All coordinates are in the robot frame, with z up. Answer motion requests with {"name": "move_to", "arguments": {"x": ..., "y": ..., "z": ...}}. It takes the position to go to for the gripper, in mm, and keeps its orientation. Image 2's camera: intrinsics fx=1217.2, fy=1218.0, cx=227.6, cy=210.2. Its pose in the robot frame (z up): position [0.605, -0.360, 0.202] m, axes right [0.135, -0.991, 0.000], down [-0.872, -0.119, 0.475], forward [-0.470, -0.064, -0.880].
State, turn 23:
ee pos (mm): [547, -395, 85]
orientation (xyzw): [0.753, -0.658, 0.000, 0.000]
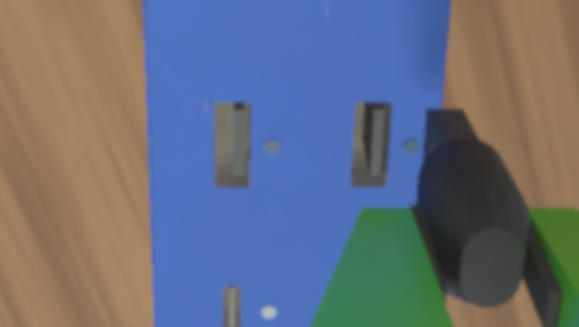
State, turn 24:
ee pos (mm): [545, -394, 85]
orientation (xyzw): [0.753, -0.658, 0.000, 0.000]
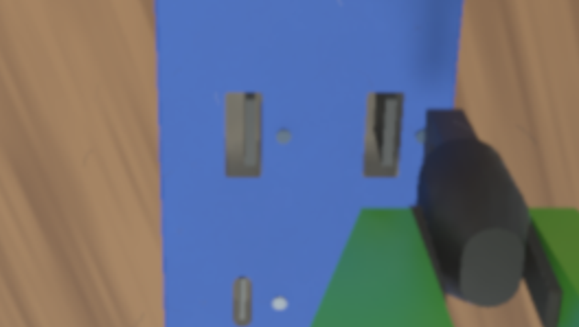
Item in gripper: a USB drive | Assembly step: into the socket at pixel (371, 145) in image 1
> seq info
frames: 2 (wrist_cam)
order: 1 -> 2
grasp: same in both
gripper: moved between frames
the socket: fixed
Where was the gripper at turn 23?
[547, -395, 85]
